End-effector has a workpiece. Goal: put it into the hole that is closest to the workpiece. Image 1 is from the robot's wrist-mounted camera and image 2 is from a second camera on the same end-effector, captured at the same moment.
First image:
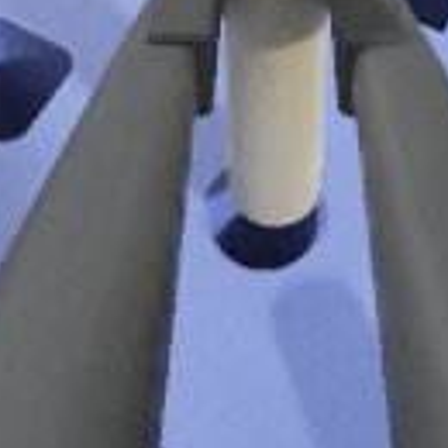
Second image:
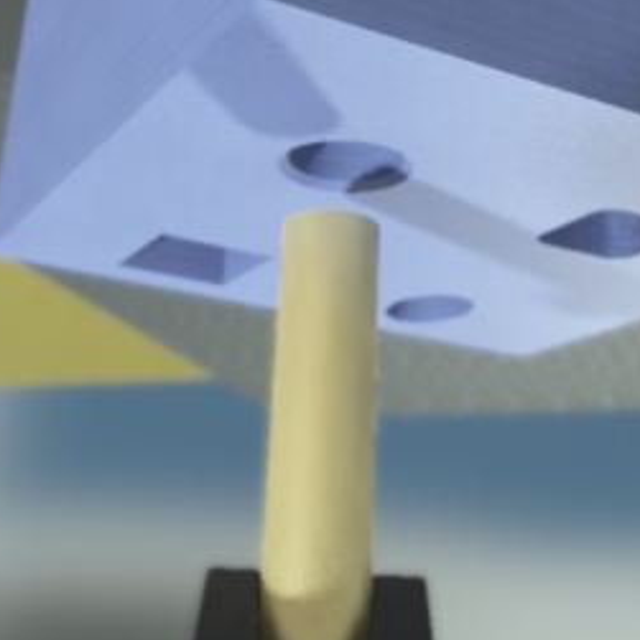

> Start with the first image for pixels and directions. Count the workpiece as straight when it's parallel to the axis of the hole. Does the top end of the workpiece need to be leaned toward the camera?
No
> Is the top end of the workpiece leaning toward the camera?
Yes
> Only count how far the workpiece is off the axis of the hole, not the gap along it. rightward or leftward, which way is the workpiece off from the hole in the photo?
rightward
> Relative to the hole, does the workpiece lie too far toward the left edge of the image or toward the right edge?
It lies too far toward the right edge.
